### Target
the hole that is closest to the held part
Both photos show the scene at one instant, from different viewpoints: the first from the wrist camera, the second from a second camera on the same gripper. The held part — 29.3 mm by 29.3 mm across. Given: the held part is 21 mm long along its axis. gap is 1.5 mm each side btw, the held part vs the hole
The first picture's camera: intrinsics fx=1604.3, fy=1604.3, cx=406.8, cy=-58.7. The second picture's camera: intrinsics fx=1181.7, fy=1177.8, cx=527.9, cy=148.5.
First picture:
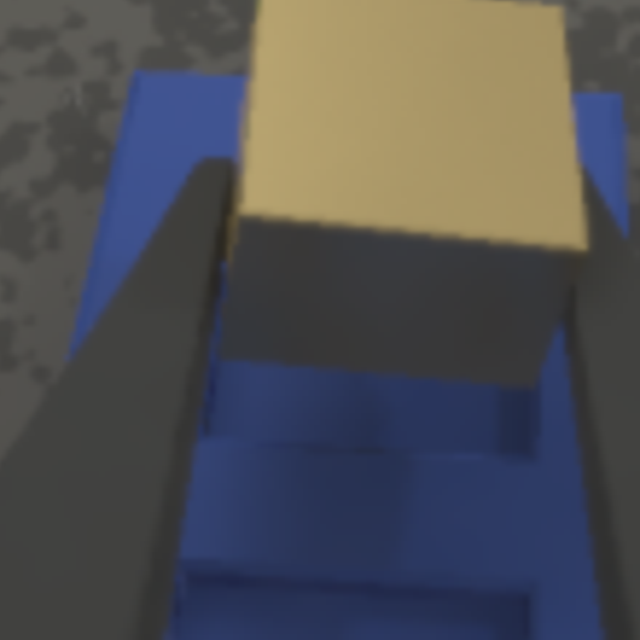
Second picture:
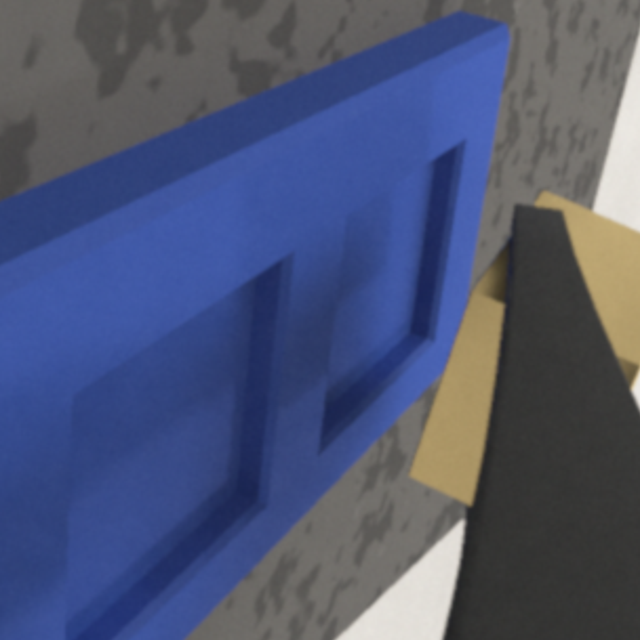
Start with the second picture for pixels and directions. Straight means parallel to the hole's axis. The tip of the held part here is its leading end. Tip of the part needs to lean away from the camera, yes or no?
Yes
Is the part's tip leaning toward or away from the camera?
It's leaning toward the camera.
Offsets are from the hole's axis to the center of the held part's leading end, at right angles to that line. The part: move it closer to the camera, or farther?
Farther
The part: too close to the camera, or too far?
Too close
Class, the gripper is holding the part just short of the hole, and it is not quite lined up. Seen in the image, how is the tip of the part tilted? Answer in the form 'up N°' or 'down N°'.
up 5.0°
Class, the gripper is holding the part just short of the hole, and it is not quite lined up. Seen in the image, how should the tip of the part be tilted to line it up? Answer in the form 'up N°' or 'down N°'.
down 5.0°
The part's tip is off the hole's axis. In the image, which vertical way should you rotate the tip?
Down
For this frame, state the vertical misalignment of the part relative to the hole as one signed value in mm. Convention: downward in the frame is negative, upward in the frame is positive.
-1 mm
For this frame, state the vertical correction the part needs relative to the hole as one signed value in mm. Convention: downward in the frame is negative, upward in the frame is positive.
+1 mm
